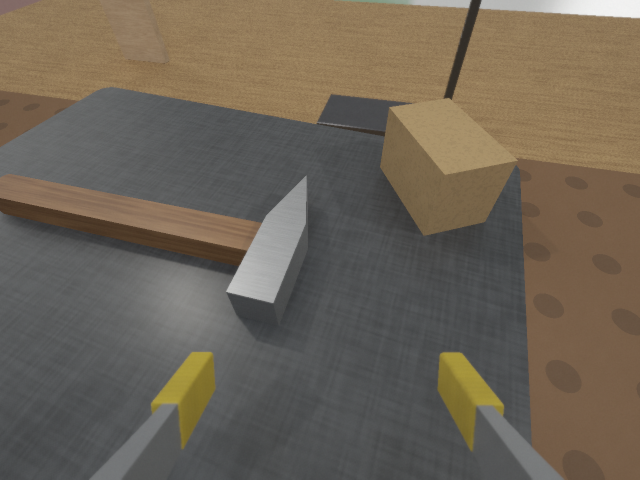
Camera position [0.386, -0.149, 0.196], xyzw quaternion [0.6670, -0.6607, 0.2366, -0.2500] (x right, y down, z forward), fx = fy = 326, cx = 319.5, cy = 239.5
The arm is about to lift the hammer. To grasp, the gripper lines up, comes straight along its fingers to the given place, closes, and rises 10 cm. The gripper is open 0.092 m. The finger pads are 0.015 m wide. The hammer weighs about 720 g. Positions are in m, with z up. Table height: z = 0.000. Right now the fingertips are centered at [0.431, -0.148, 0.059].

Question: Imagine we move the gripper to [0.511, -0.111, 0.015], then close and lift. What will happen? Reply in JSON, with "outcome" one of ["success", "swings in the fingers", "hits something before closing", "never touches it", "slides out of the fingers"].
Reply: {"outcome": "success"}
